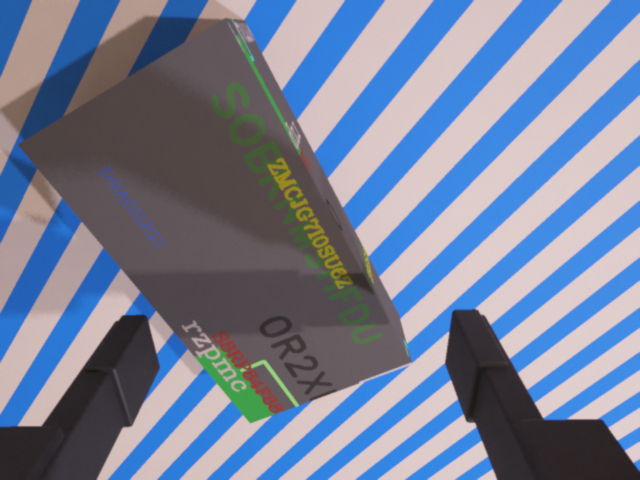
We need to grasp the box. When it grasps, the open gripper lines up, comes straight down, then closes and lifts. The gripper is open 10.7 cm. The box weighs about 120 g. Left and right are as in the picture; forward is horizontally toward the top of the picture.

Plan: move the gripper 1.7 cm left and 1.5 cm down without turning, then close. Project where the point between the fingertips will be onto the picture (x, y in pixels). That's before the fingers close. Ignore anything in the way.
(258, 314)

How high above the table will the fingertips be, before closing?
4.7 cm

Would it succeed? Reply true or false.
false
